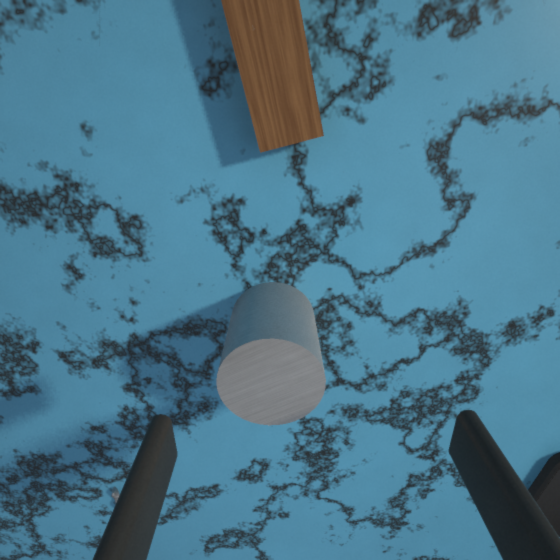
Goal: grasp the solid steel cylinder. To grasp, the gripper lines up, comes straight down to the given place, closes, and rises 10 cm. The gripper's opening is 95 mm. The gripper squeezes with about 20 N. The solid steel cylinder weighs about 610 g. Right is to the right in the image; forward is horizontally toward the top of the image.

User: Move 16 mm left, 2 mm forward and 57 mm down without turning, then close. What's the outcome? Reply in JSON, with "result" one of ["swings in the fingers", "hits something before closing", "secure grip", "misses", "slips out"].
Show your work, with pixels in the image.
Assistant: Open fingertips: [173, 337] and [368, 334]
Their height above the table: 18 mm
Way in: clear.
The fingers overlap it by 33 mm from their tips.
Width at the pads: 43 mm
Once gripped, the pads press on it head-on.
Weight: about 610 g
Center of mass: [272, 347], 2 mm horizontally from the middle of where it's gripped
The pads can hold that.
Answer: {"result": "secure grip"}
